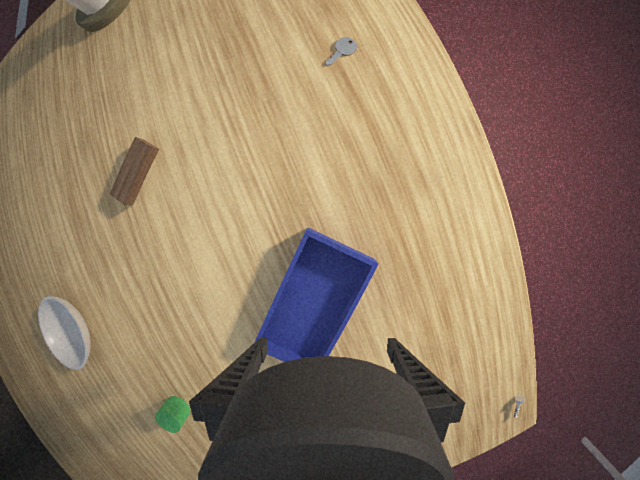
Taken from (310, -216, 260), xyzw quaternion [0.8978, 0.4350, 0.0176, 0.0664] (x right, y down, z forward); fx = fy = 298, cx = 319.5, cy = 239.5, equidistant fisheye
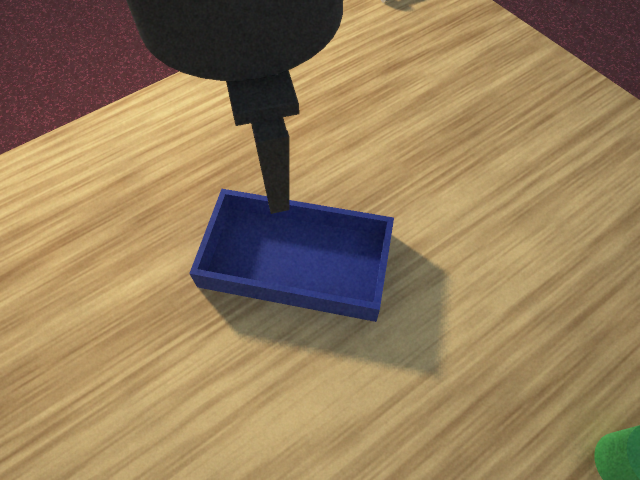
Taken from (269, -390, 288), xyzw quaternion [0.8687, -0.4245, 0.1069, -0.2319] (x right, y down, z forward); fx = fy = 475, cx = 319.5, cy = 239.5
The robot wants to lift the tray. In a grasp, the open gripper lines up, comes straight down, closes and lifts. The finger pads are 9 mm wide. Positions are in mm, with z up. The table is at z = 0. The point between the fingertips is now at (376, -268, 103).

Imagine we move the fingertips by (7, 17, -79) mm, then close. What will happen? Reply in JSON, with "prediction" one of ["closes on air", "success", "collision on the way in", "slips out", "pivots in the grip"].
{"prediction": "closes on air"}
